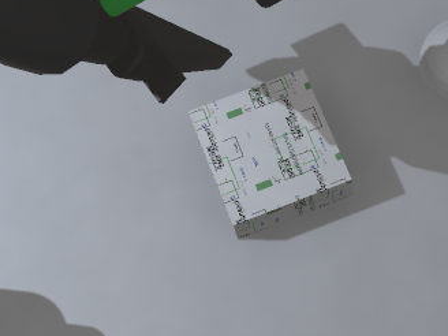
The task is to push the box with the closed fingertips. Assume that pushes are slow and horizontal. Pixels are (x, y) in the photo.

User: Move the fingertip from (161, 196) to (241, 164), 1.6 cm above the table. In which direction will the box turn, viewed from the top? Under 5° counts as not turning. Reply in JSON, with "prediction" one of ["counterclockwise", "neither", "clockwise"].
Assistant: {"prediction": "neither"}
